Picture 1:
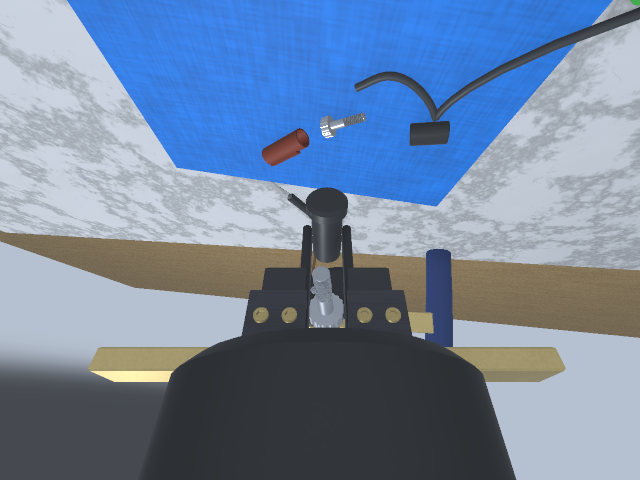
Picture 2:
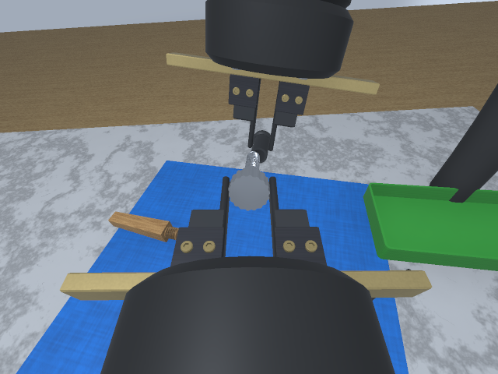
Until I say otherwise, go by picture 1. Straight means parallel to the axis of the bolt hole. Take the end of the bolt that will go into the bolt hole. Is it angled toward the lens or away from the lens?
Away from the lens
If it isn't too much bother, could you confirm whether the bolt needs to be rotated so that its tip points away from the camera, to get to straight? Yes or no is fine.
No
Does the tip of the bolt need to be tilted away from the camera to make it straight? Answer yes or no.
no
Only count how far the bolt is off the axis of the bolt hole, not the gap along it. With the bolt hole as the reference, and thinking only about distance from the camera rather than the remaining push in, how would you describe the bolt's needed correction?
Further from the camera
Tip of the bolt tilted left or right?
Left
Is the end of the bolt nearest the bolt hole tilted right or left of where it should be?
left
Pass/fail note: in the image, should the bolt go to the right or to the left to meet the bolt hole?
To the right
